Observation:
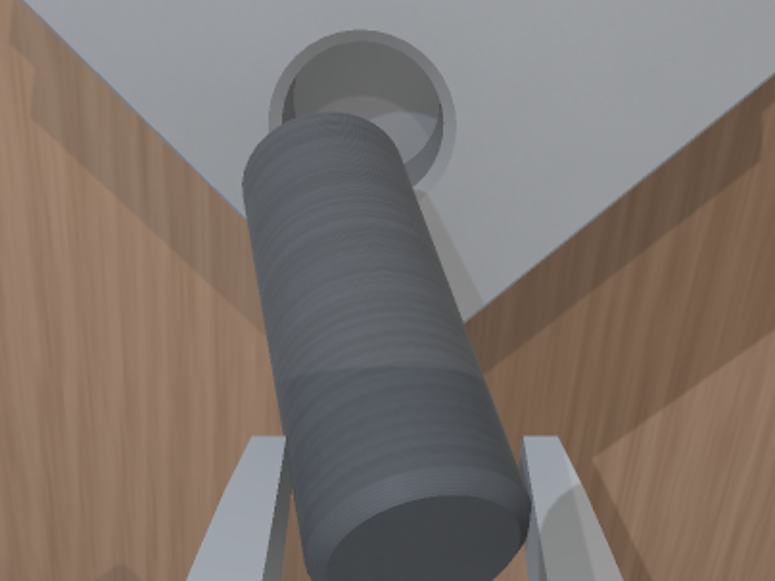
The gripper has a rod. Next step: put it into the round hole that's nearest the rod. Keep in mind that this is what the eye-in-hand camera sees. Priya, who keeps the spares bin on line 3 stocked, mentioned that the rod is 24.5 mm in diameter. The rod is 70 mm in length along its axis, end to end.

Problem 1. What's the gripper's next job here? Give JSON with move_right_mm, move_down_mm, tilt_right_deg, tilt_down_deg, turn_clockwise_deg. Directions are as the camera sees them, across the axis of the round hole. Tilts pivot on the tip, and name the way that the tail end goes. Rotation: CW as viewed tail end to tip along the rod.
{"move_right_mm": 5.7, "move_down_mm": -4.2, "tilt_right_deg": -12, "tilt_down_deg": -18, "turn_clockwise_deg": 0}
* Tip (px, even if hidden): (322, 177)
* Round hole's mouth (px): (362, 128)
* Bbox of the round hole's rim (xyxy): [281, 43, 443, 207]
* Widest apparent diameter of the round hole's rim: 165 px
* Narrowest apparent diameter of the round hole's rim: 161 px
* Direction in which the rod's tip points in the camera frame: [-0.21, -0.70, 0.68]
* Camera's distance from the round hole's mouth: 16.3 cm
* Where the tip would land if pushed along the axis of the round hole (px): (328, 154)
